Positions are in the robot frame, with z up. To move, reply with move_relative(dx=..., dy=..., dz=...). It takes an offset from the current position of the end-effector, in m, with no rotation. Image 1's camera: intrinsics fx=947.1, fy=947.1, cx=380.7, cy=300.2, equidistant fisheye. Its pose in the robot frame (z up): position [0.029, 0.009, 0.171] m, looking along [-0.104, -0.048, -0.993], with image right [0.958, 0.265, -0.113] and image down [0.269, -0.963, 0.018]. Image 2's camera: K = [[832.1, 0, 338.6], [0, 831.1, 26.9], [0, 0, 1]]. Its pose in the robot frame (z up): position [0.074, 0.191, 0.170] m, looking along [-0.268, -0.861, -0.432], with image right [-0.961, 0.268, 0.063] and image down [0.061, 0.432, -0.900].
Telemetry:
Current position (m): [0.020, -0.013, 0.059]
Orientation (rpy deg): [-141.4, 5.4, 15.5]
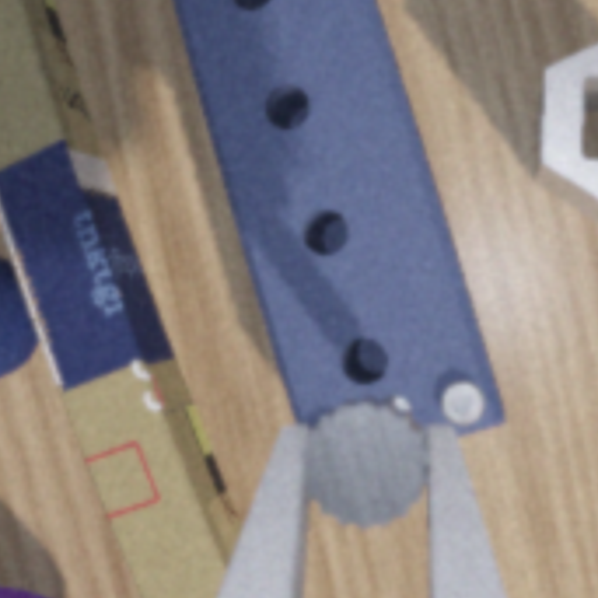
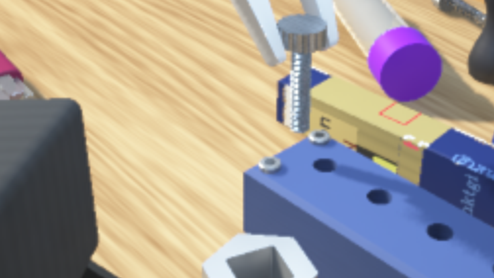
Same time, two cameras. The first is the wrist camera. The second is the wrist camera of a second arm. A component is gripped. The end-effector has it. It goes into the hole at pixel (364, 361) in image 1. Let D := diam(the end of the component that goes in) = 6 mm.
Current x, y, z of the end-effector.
[0.020, -0.013, 0.059]
